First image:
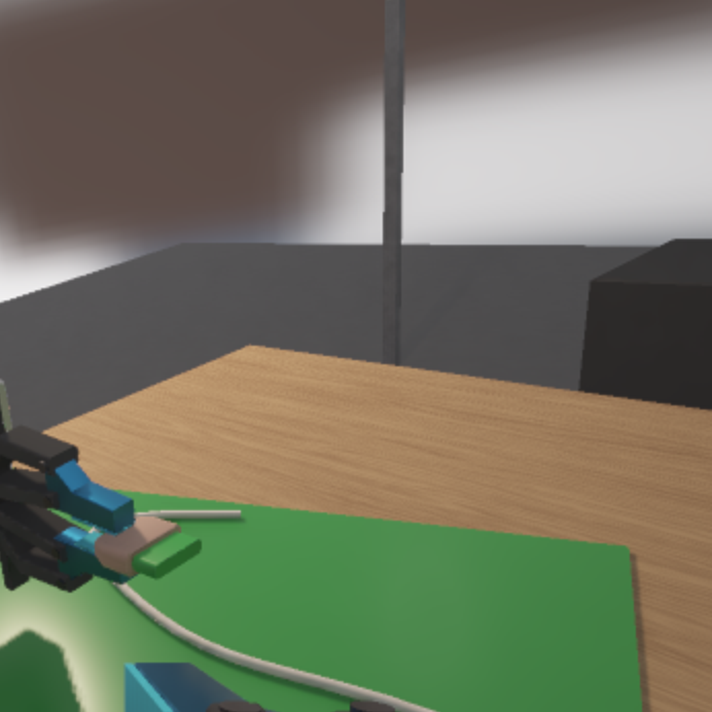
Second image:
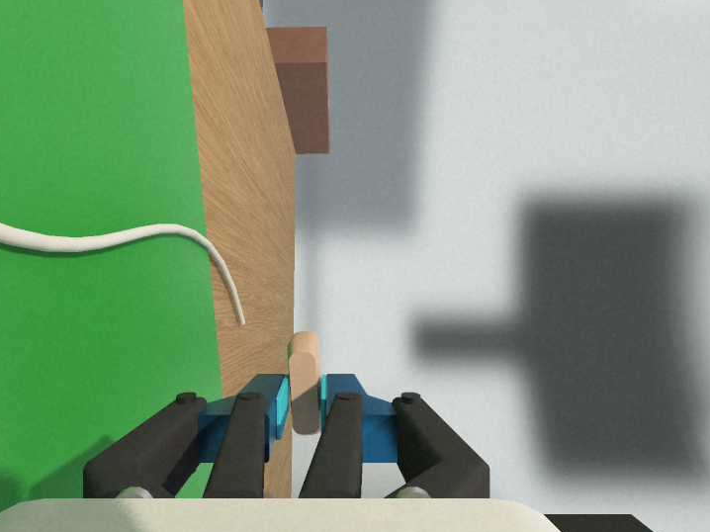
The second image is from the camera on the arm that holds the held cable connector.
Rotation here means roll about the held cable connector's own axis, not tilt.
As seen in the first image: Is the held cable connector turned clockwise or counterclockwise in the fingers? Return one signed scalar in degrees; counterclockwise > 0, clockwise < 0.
-3.8
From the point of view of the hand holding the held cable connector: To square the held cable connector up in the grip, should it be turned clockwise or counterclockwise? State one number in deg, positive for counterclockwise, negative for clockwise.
-3.8
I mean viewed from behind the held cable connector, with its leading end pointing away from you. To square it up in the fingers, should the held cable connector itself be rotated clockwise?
Yes
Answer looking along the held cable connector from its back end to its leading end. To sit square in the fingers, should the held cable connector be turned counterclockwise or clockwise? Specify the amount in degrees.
Clockwise, 3.8 deg
